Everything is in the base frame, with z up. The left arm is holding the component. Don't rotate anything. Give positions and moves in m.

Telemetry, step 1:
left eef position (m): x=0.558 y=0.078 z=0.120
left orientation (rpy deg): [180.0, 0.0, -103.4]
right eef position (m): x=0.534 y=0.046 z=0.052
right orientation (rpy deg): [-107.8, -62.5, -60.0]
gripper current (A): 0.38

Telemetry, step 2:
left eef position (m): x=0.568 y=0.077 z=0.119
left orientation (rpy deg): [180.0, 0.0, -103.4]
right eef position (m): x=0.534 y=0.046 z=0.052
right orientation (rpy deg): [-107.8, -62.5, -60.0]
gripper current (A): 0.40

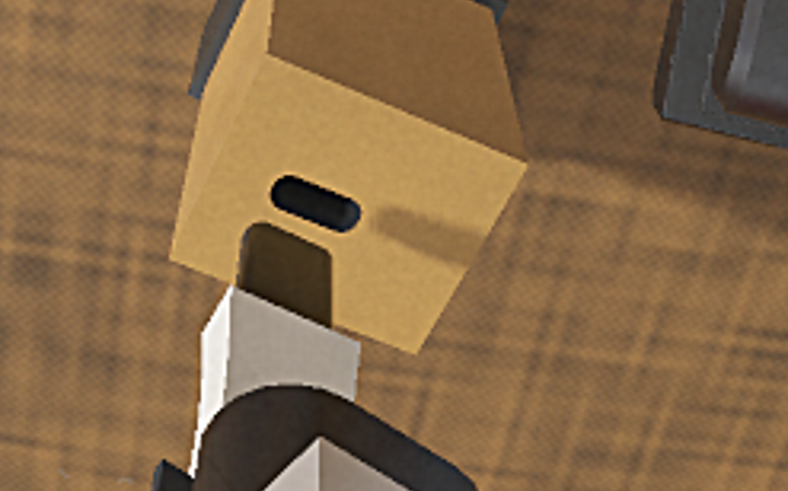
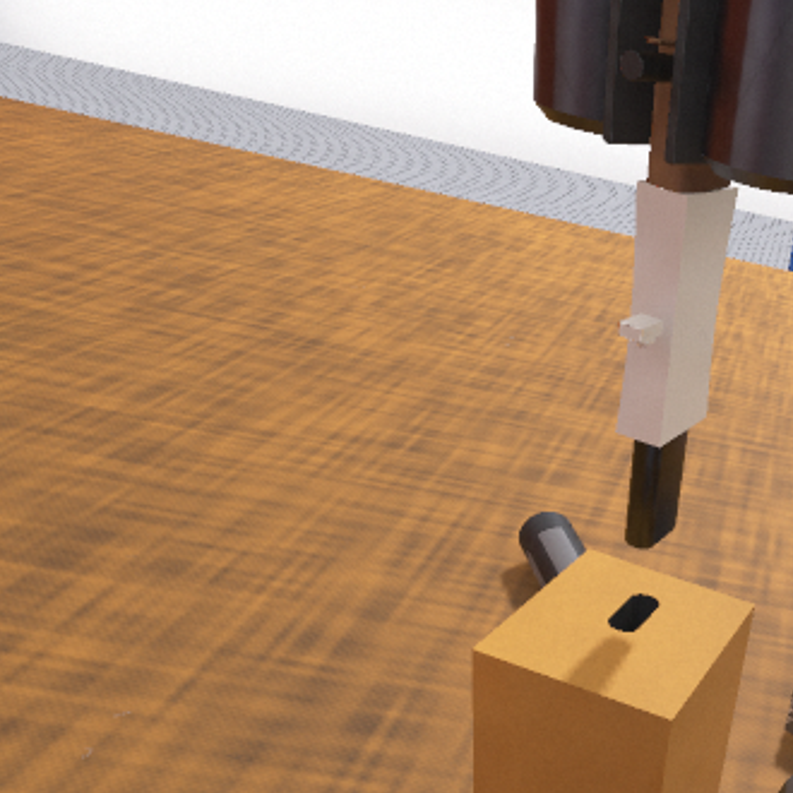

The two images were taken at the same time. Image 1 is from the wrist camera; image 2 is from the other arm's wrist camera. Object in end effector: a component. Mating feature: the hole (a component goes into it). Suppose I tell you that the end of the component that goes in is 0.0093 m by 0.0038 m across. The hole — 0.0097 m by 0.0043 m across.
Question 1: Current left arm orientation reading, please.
[180.0, 0.0, -103.4]

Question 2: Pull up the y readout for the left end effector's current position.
0.077

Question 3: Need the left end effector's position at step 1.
x=0.558 y=0.078 z=0.120

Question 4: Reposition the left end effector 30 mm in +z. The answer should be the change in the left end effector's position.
x=0.000 y=0.000 z=0.030

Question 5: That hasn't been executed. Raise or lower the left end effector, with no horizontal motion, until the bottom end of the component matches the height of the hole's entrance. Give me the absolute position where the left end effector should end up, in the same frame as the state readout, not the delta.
x=0.568 y=0.077 z=0.108
